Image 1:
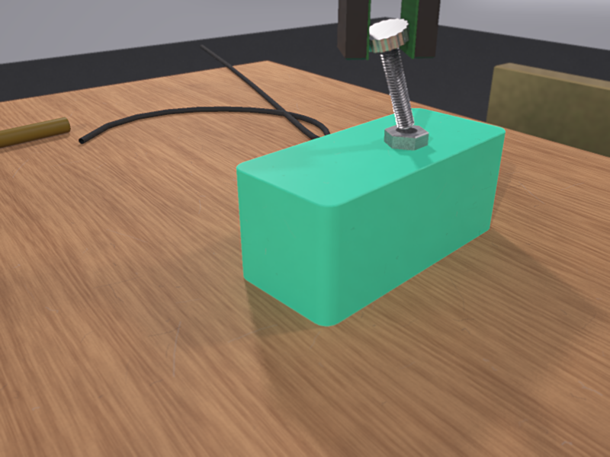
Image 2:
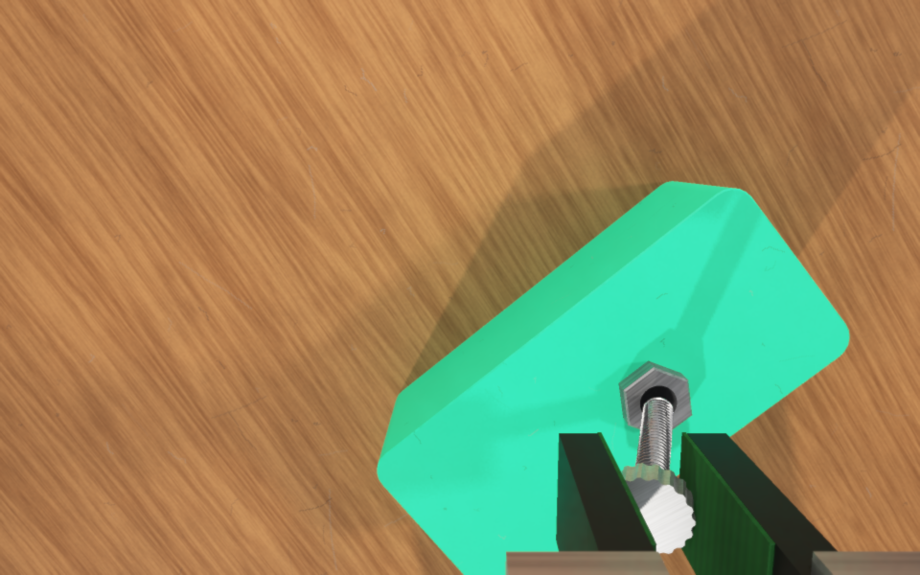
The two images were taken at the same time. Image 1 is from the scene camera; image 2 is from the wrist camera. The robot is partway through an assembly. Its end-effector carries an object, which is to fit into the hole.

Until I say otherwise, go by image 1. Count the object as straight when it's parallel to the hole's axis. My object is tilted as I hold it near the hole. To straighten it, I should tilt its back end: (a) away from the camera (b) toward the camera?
a

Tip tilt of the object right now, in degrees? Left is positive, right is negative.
-15°

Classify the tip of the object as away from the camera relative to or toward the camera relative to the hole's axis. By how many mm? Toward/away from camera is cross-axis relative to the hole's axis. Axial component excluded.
Toward, 1 mm
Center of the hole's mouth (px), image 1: (406, 130)
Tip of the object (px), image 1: (406, 125)
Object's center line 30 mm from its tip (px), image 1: (387, 43)
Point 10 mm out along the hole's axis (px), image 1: (408, 101)
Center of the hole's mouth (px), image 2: (658, 403)
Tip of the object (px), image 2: (658, 409)
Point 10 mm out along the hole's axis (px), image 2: (672, 421)
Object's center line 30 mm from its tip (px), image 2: (648, 499)
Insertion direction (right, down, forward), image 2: [0.00, -0.18, 0.98]
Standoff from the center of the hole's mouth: 2 mm
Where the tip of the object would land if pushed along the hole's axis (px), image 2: (655, 406)
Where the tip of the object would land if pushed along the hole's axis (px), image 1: (405, 130)

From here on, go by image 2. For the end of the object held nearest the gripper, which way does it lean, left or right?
left

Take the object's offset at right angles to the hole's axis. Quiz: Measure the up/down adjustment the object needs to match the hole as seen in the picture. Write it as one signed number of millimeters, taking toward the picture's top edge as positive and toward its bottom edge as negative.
+1 mm

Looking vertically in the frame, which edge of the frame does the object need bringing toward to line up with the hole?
The top edge
